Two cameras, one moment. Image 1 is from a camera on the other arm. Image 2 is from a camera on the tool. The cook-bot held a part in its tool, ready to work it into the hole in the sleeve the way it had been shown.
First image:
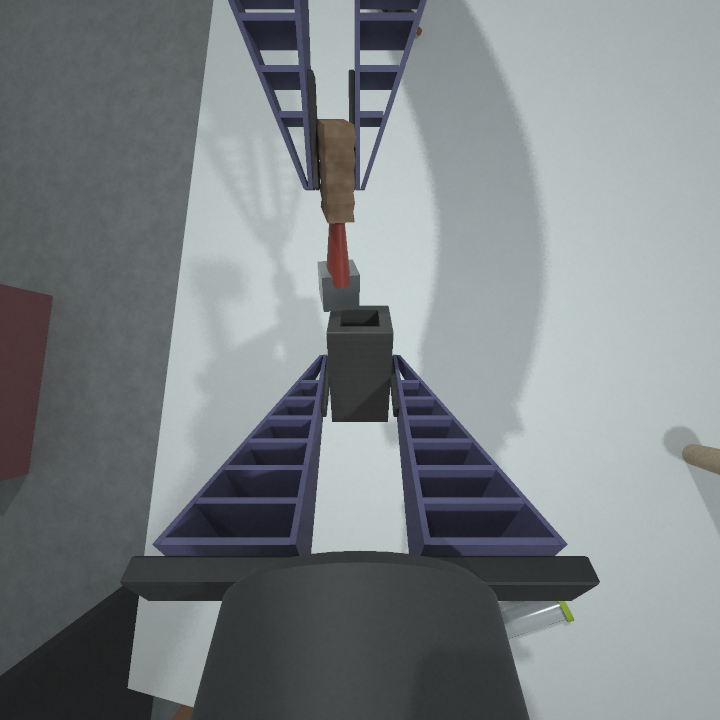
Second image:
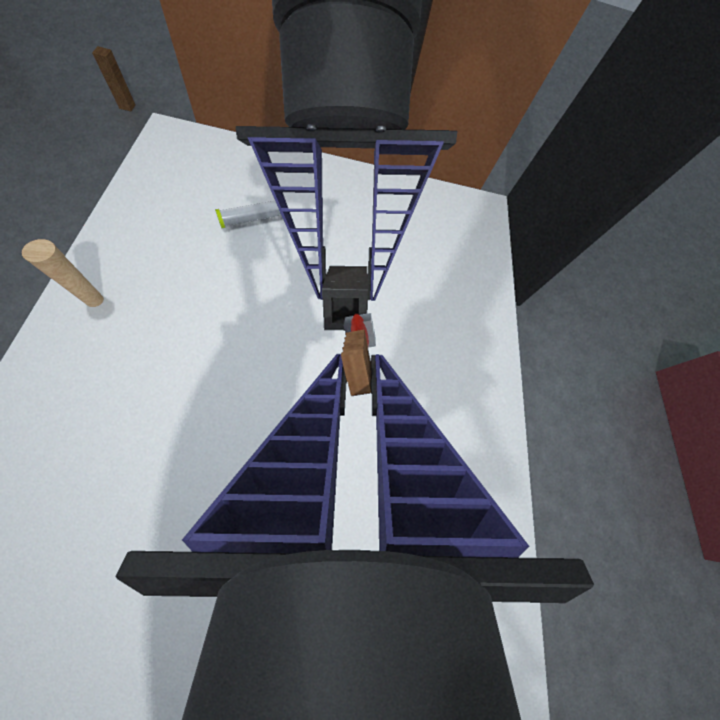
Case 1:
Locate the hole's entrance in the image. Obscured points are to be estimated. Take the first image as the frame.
(359, 317)

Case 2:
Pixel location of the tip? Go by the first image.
(338, 301)

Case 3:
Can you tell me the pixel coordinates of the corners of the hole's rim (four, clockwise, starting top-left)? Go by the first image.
(341, 309), (378, 309), (379, 326), (340, 326)

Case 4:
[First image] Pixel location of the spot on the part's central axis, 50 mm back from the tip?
(335, 167)

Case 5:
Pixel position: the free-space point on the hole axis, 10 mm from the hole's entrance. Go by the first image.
(359, 294)

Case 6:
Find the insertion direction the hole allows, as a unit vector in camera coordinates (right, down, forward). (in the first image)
[0.00, 0.84, 0.55]

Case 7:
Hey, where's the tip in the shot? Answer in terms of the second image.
(360, 327)

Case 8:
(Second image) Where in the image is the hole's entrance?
(345, 310)

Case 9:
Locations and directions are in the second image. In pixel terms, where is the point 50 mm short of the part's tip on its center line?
(357, 363)

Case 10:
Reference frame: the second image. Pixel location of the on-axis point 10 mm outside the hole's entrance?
(344, 318)

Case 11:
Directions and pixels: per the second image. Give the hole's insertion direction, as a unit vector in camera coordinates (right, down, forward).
[0.01, -0.53, 0.85]

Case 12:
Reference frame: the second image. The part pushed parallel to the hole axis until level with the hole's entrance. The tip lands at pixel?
(360, 324)

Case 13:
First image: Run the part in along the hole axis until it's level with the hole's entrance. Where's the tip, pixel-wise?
(339, 309)

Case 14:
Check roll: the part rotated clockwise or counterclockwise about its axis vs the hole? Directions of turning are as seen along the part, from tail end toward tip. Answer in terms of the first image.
Counterclockwise

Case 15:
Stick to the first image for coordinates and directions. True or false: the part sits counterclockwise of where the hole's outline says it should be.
True.

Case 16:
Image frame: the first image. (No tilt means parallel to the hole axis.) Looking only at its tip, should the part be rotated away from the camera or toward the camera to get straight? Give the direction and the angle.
Toward the camera, 8°

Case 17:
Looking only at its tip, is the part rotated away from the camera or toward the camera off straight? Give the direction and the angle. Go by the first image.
Away from the camera, 8°

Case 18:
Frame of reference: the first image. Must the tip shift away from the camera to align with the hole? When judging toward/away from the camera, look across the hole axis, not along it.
No

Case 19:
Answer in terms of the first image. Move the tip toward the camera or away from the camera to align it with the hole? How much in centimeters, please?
Toward, 0.86 cm

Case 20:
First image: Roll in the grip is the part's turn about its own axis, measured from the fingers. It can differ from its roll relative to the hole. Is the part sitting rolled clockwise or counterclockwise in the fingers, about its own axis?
Counterclockwise

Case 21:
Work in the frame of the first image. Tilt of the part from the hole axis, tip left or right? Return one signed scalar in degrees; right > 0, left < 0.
-1

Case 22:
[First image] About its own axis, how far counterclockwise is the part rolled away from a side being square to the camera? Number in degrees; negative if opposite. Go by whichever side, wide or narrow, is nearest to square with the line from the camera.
9

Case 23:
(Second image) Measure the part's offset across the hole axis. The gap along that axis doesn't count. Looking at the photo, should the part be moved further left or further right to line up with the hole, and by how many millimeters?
Further left, 9.5 mm

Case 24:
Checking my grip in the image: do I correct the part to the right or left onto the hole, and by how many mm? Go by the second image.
Left, 9.5 mm
